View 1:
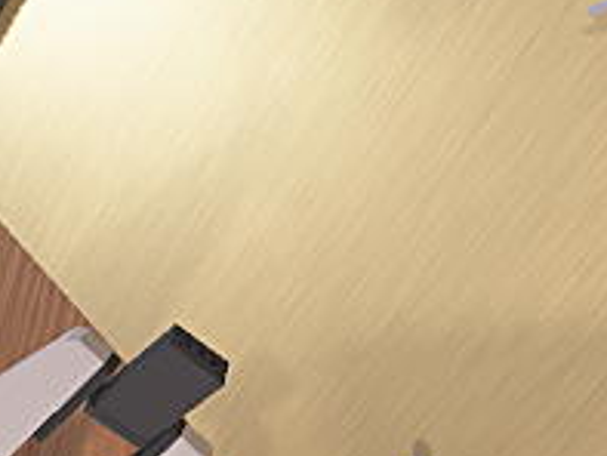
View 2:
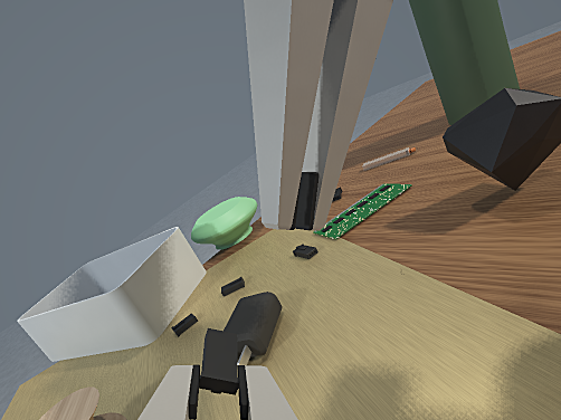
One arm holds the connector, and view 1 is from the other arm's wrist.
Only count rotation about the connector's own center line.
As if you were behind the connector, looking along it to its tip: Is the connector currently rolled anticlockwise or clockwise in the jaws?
clockwise
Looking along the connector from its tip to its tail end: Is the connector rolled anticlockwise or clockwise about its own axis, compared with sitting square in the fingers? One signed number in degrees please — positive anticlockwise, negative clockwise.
+13.2
